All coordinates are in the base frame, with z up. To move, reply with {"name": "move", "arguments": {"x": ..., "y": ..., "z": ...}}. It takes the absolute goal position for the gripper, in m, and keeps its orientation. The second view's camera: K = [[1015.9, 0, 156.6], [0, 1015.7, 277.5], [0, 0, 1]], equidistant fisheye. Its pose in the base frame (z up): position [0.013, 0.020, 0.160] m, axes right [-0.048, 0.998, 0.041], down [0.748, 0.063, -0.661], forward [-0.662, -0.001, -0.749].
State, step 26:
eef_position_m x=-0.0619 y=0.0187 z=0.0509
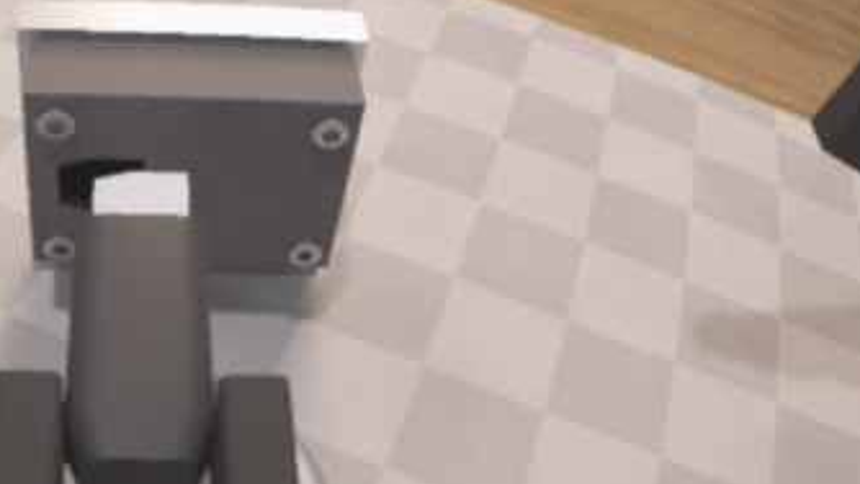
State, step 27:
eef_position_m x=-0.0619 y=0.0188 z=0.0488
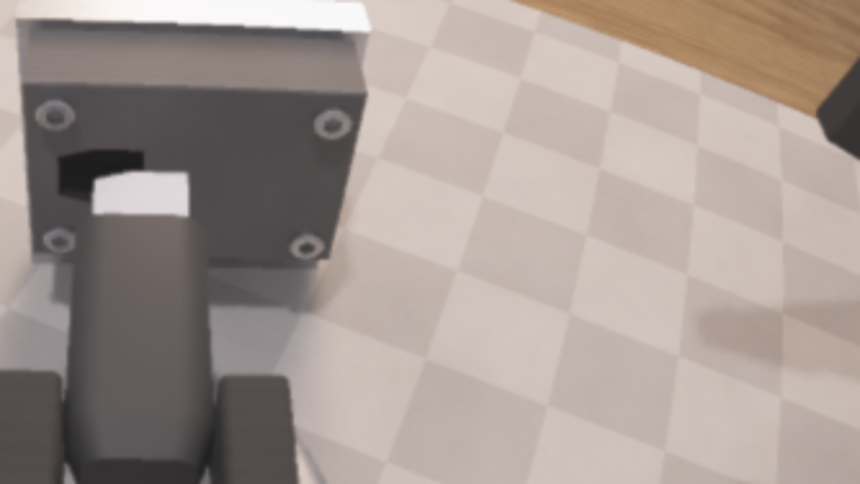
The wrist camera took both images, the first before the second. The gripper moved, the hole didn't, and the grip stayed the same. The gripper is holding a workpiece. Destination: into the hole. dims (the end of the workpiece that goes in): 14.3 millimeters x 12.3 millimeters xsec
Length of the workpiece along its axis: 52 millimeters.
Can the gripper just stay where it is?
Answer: {"name": "move", "arguments": {"x": -0.0619, "y": 0.0188, "z": 0.0488}}
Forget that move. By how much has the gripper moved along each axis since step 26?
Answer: x=0.0000 y=0.0001 z=-0.0021
